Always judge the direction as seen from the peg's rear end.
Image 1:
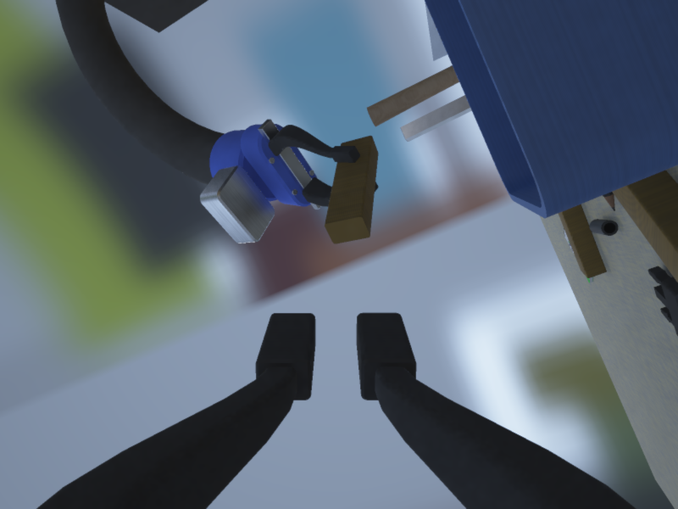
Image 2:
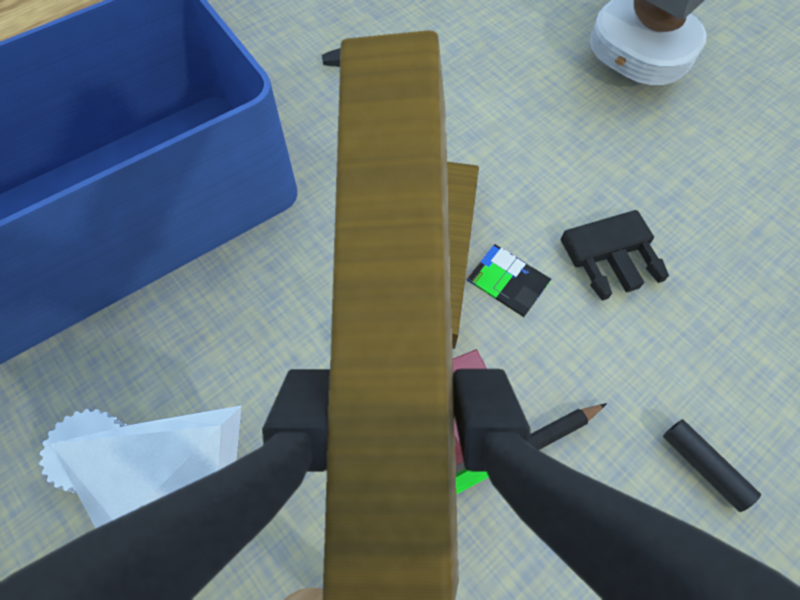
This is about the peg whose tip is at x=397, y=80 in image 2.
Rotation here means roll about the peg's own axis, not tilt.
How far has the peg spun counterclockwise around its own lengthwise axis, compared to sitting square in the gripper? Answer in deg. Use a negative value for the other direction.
8
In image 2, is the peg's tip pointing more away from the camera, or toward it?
away
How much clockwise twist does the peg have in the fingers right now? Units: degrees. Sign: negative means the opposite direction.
-8
